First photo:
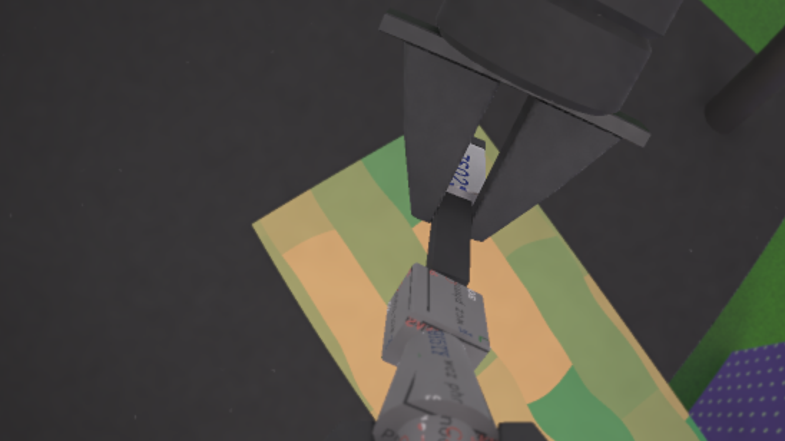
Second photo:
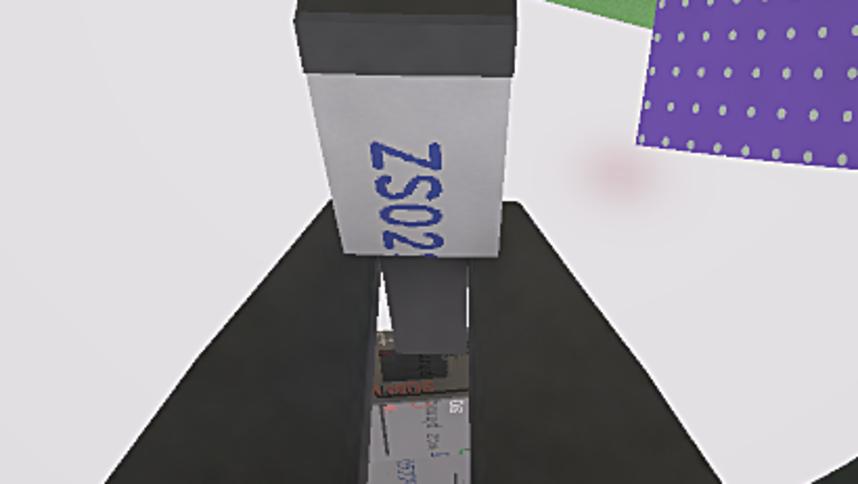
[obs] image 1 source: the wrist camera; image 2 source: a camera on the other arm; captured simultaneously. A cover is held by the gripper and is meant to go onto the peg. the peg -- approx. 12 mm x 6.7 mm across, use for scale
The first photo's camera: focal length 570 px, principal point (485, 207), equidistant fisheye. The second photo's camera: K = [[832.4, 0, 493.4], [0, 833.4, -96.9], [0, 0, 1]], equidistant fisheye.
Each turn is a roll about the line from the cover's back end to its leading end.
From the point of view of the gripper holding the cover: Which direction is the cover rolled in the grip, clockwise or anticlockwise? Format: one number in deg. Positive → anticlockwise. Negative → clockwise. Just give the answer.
-31
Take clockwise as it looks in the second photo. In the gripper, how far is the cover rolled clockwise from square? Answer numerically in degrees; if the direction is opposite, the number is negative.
-31
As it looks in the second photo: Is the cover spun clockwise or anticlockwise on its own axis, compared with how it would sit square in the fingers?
Anticlockwise
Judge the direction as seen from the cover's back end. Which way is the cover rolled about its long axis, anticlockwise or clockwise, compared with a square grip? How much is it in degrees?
Clockwise, 31°
